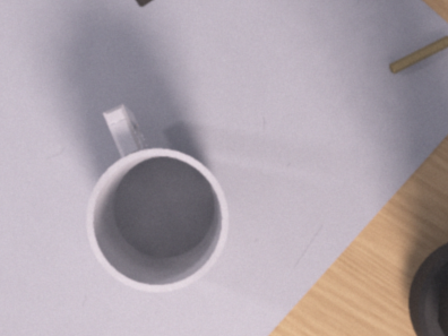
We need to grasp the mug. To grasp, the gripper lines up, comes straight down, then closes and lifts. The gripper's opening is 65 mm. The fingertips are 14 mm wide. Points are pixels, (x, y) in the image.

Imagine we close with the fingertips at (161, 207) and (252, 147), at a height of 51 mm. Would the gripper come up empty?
No.
